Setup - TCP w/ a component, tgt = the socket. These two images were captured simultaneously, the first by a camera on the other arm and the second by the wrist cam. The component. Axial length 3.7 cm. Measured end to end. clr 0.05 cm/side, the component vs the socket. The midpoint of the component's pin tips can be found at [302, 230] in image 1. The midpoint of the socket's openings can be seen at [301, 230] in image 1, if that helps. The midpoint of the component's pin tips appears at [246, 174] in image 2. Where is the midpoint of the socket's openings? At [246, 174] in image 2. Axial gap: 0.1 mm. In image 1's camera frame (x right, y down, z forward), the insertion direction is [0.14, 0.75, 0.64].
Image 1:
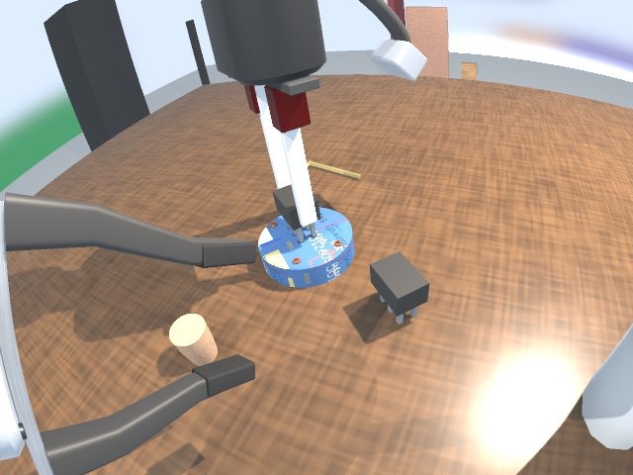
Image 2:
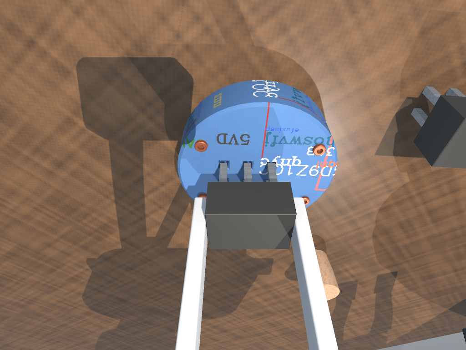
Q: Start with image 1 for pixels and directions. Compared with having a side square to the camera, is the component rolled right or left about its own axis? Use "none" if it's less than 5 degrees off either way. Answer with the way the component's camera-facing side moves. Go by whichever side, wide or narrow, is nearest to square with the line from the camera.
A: Right

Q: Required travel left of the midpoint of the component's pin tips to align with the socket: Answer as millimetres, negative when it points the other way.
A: 0.1

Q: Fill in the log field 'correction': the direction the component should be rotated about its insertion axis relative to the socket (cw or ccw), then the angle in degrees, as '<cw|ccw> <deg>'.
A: cw 2

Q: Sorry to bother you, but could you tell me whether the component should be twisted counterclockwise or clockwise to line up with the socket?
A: Clockwise
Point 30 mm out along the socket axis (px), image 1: [295, 202]
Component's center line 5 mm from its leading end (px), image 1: [301, 226]
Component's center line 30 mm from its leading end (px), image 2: [249, 219]
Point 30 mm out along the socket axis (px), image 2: [248, 219]
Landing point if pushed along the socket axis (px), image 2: [246, 174]
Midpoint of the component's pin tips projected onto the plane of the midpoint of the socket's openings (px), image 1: [302, 230]

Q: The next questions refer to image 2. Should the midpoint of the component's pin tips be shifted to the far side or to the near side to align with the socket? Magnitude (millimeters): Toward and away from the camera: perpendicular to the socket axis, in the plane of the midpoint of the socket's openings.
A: Far side, 0.1 mm
